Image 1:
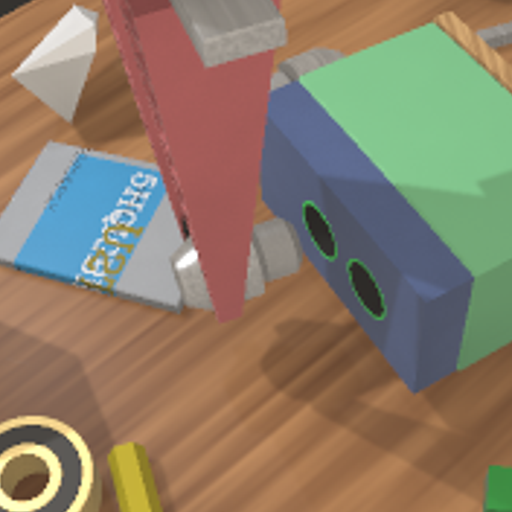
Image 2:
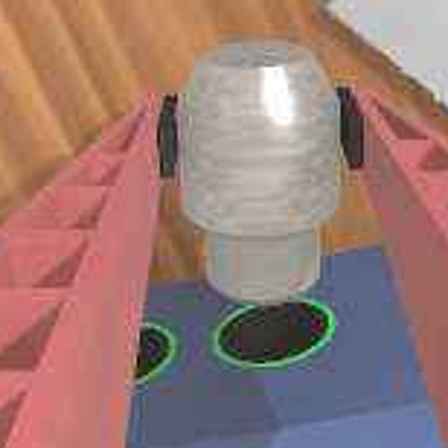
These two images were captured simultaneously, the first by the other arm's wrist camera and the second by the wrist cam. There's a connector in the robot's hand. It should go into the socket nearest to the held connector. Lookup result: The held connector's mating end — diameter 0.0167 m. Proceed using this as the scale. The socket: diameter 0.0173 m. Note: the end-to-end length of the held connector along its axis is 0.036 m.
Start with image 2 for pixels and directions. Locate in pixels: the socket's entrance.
[273, 330]
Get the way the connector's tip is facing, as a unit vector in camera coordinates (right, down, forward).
[0.04, 0.96, 0.26]
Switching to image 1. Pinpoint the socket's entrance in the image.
[319, 230]
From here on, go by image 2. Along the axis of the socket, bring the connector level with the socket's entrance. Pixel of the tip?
[274, 331]
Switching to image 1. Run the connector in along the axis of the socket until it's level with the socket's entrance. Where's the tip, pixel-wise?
[319, 230]
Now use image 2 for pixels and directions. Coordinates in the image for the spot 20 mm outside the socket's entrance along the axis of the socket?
[248, 215]
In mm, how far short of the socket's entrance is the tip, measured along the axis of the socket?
8 mm
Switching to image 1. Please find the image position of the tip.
[295, 241]
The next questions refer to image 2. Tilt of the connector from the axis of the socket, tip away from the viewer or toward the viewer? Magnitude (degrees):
1 degree away
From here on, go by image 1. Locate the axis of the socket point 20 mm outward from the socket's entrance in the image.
[260, 260]
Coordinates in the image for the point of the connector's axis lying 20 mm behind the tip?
[230, 263]
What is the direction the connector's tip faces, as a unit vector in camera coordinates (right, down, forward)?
[0.93, -0.33, 0.17]
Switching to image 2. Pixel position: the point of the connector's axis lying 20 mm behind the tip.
[259, 162]
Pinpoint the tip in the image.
[264, 286]
